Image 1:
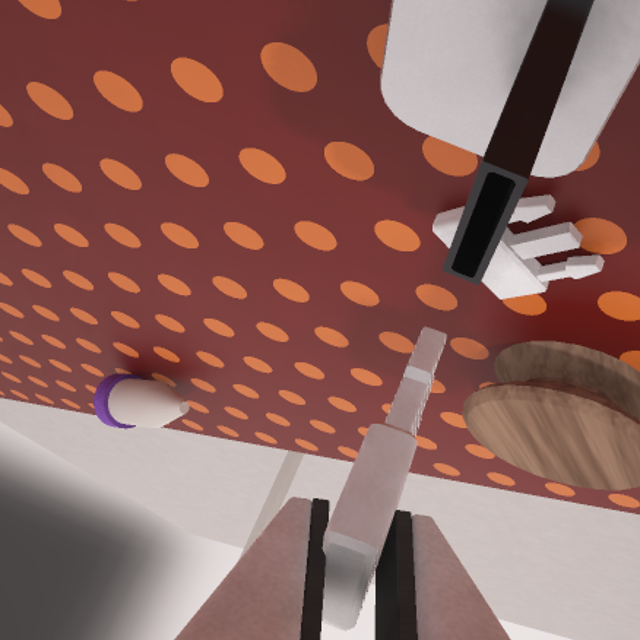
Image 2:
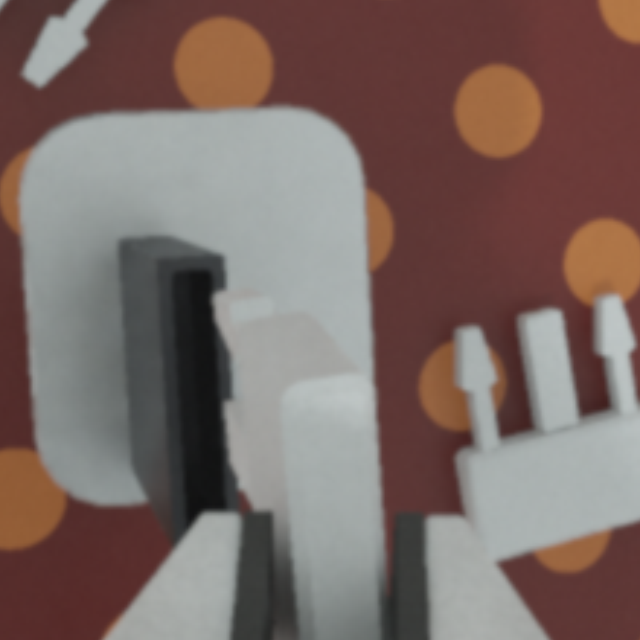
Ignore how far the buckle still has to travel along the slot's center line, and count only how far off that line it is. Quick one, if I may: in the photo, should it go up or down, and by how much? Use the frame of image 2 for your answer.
Down, 2.9 mm
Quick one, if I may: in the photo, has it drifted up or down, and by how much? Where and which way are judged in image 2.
Up, 2.9 mm
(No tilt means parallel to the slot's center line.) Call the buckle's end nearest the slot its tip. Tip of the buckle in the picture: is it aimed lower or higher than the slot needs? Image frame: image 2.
higher
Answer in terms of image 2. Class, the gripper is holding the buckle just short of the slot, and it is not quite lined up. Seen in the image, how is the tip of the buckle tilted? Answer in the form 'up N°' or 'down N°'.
up 10°
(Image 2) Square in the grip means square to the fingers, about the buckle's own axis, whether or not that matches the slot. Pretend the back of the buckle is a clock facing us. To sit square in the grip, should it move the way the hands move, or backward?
It should move the way the hands move, 6°.
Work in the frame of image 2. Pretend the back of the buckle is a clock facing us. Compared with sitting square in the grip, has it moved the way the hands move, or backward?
It has moved backward, 6°.
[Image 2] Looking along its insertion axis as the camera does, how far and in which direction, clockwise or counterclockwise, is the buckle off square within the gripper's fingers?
It's 6° counterclockwise off square in the fingers.
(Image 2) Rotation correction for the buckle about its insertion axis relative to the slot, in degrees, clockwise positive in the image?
+4
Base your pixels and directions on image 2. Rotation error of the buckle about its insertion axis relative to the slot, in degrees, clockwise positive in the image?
-4
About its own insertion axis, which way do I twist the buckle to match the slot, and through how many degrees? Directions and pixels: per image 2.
Clockwise, through 4 degrees.
